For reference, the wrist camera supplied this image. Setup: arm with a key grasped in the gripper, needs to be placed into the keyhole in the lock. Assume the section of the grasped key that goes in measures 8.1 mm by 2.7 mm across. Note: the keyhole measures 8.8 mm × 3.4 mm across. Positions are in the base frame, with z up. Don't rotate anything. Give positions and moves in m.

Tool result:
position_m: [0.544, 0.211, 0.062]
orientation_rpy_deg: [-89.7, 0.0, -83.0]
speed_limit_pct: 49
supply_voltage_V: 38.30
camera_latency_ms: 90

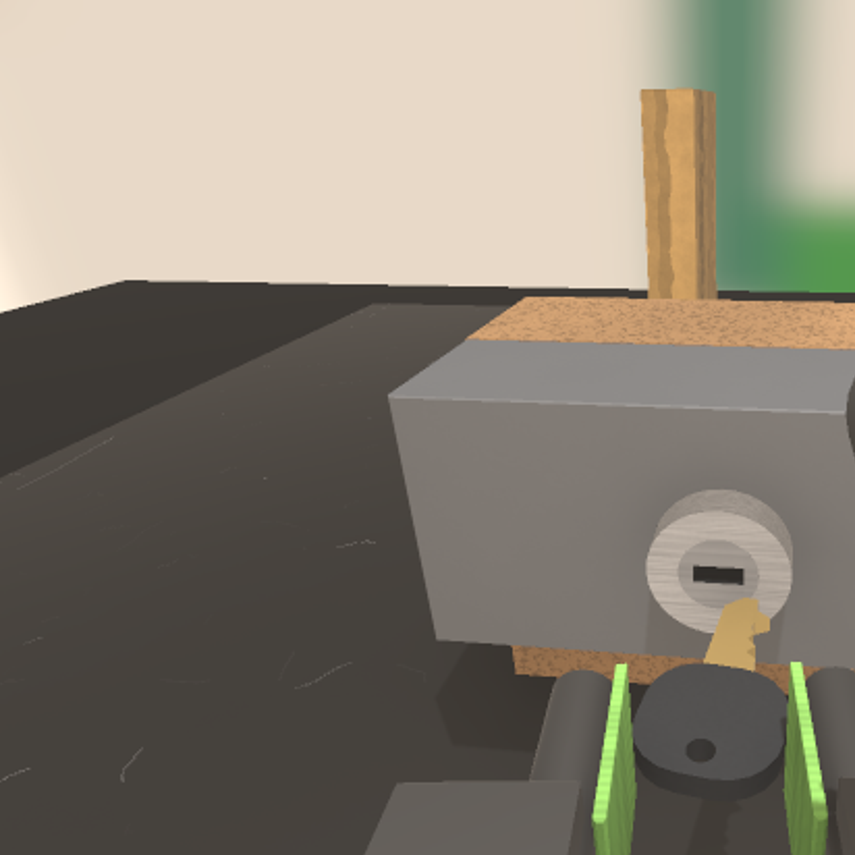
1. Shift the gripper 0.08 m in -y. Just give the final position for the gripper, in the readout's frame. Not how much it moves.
[0.544, 0.131, 0.062]
